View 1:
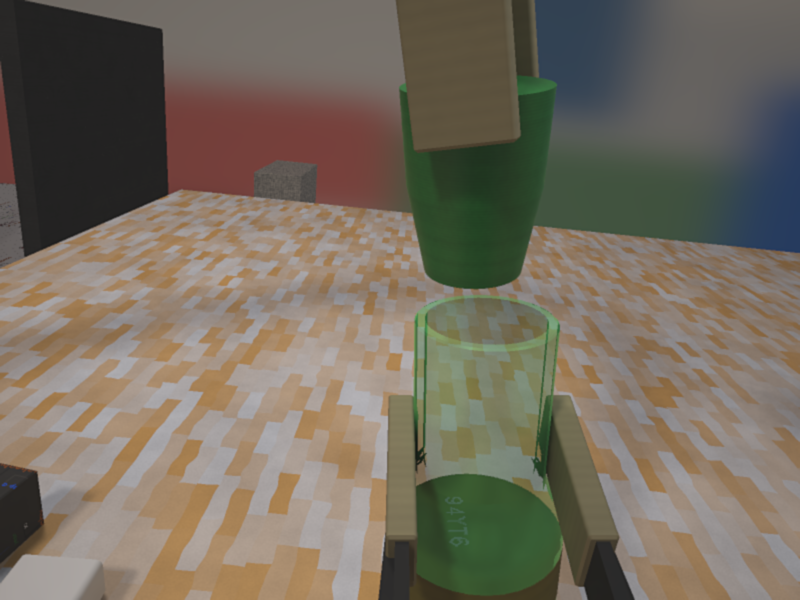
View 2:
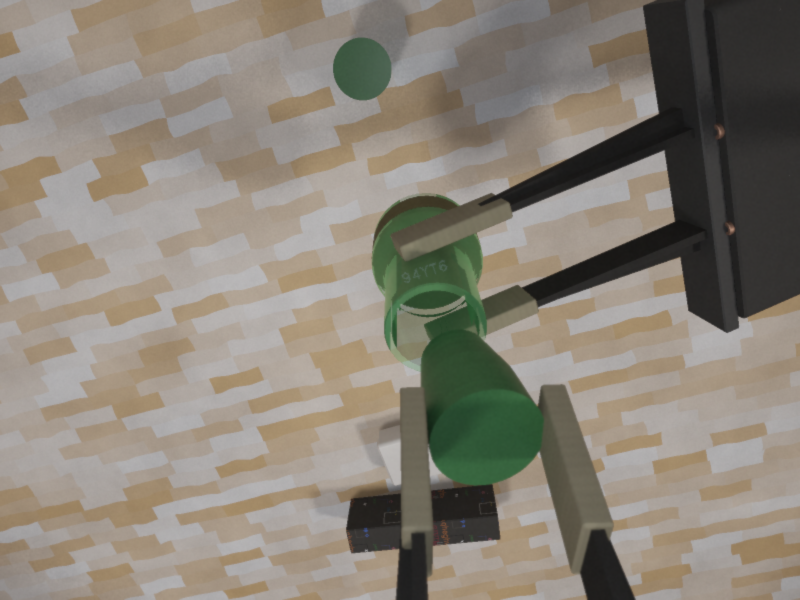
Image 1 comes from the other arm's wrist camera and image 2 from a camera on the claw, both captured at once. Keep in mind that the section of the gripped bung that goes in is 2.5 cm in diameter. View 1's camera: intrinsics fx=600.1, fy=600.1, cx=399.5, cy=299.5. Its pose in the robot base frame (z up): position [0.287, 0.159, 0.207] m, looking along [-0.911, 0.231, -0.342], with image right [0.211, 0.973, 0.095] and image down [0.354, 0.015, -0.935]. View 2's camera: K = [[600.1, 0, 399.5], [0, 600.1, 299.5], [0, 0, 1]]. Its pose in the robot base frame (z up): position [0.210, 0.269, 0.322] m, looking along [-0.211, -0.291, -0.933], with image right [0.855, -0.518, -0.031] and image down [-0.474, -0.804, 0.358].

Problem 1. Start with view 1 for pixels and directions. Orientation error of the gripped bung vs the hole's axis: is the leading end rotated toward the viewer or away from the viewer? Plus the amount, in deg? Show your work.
Leading end at (472, 267)
20 mm back along its center line: (474, 166)
If it were straight, that would be at (476, 164)
The difference has a component of 1.9 px toward the viewer
At about 0.77 px/mm, that's 1.9 / 0.77 = 2.5 mm
Its tail end leans asin(2.5 / 20) = 7° that way, so its leading end points away from the viewer
Final answer: 7° away
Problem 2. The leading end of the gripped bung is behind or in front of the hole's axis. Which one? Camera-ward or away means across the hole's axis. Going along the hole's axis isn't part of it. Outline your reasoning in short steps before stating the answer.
View 1: leading end at (472, 267), hole at (486, 318)
View 2: leading end at (455, 360), hole at (435, 330)
Let g be the gap along the axis, d the offset away from view 1's camera, and s the offset to the right in view 1
s ≈ -3.3 mm
In view 1 it looks 9.9 mm out along the axis: 0.93 g + 0.38 d + 0.01 s = 9.9
In view 2 it looks 4.3 mm across the axis (right is positive): -1.0 d - 0.06 s = 4.3
Solving: g = 12.4 mm, d = -4.1 mm
Final answer: In front
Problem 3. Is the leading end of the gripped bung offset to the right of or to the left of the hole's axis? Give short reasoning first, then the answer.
Leading end at (472, 267), hole at (486, 318)
Gap along the axis ≈ 12.3 mm
Pushed straight in, it lands at (469, 325)
Its miss has a component of 16.1 px to the left
Scale that way ≈ 4.89 px/mm
Offset = 16.1 / 4.89 = 3.3 mm
Final answer: Left
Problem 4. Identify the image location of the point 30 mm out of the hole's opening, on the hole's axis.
(494, 174)
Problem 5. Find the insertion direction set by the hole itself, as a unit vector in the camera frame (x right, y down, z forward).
[0.00, 0.94, 0.35]
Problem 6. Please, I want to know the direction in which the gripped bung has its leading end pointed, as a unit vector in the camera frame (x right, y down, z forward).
[0.03, 0.89, 0.46]
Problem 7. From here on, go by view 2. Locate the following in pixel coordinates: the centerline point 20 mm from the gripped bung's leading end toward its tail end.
(472, 402)
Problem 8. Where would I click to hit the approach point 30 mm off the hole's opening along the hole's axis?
(442, 389)
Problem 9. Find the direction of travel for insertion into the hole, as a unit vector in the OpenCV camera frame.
[-0.01, -0.44, 0.90]
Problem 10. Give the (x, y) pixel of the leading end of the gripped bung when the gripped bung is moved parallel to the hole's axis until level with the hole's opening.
(451, 337)
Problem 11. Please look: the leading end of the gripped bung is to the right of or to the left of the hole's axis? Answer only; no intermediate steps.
Right
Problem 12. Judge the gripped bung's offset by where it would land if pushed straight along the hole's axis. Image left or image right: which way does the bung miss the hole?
Image right
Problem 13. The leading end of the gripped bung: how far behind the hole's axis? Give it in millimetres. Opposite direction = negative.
+3.2
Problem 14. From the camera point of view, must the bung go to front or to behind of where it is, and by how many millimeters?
To front, 3.2 mm
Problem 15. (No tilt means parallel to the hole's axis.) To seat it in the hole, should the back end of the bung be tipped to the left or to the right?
left
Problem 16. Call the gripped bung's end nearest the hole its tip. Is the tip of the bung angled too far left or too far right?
Too far left
